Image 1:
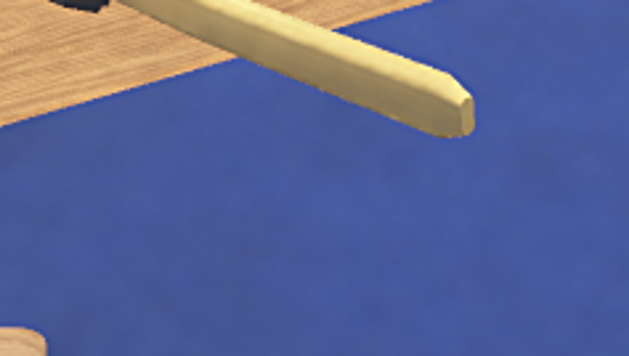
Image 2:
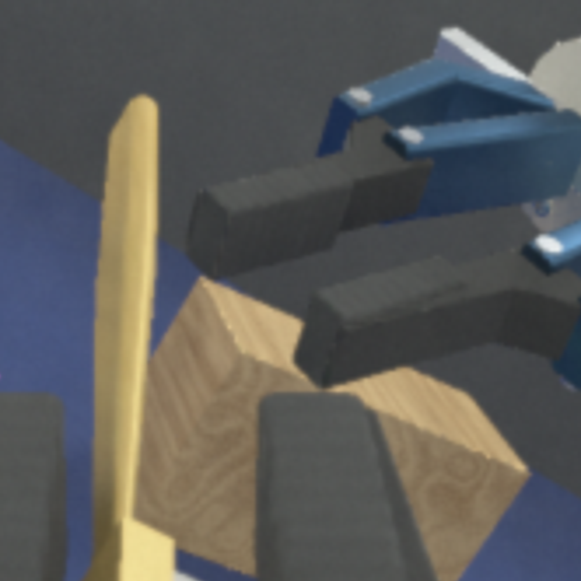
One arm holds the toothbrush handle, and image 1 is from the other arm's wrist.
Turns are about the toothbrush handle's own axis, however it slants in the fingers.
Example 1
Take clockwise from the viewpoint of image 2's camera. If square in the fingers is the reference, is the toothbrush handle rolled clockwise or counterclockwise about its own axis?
clockwise

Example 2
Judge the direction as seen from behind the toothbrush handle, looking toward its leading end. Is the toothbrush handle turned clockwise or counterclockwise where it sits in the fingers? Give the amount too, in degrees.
29.5° clockwise

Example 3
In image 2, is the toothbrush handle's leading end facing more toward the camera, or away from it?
away

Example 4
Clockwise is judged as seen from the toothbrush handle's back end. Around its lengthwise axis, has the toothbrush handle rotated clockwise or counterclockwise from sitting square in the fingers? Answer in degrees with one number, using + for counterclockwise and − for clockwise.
-29.5
